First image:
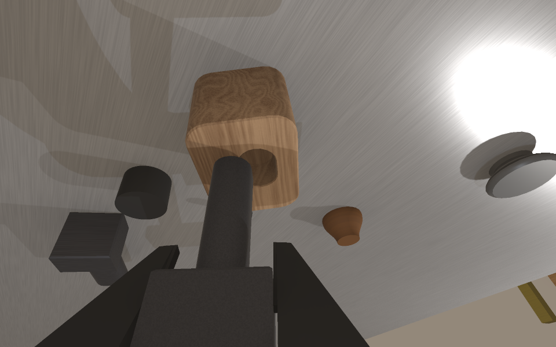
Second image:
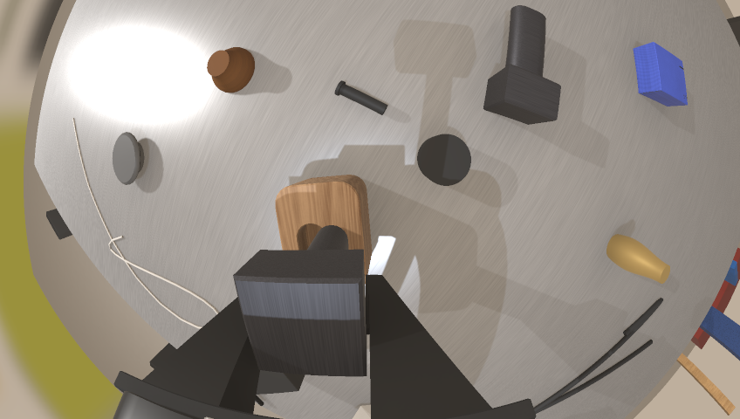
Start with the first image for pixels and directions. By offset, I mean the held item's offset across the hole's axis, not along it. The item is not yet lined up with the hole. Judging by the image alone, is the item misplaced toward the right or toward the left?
Toward the left

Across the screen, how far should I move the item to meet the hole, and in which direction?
10.7 mm to the right

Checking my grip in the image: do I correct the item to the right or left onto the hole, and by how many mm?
Right, 10.7 mm

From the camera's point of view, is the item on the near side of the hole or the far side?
The far side.

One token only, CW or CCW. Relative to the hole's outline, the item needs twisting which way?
CCW

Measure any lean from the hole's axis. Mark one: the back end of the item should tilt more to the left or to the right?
right

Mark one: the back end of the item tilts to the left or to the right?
left
